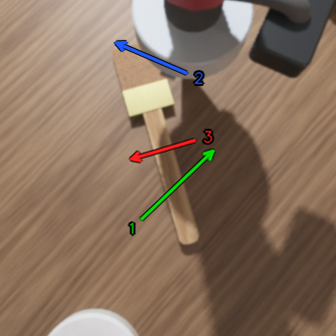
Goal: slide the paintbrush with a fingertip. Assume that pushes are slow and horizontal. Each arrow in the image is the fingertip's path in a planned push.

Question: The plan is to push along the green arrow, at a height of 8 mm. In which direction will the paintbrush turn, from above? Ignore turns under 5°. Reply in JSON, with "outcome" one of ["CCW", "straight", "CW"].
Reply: {"outcome": "CCW"}
